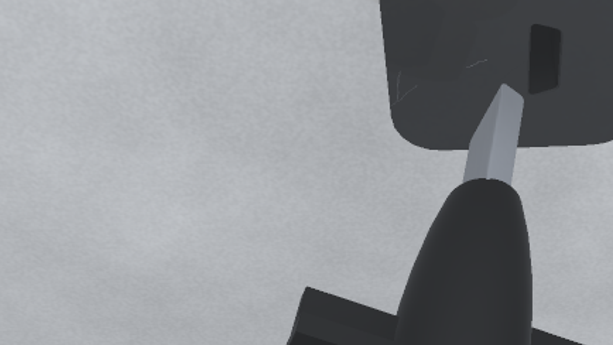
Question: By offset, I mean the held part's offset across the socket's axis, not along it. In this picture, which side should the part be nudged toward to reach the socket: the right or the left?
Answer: It should be nudged toward the right.
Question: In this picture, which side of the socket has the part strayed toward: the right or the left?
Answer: It has strayed toward the left.
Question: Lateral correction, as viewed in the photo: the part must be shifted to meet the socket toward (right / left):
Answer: Right
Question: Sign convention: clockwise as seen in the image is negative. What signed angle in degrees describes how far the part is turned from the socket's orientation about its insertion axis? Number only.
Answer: -21.9
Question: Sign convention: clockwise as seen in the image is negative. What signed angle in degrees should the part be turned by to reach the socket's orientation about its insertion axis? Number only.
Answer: 21.9
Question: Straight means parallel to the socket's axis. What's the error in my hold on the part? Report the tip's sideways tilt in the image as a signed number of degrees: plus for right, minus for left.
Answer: 10.0°
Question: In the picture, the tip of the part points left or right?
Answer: right
